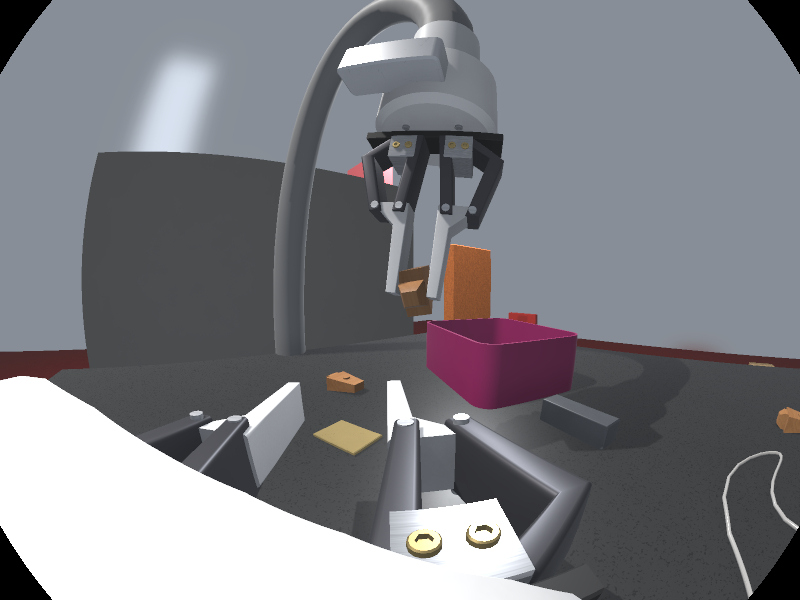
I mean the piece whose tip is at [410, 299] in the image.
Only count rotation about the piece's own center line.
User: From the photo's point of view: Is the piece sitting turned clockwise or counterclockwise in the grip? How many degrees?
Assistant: Counterclockwise, 16°
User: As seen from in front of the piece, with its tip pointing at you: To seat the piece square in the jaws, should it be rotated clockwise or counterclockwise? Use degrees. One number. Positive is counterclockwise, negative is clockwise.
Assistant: -16
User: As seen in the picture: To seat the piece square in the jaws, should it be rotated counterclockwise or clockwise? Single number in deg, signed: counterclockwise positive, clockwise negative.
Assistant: -16
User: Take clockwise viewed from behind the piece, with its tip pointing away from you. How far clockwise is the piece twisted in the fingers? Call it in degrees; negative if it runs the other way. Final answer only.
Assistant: 16
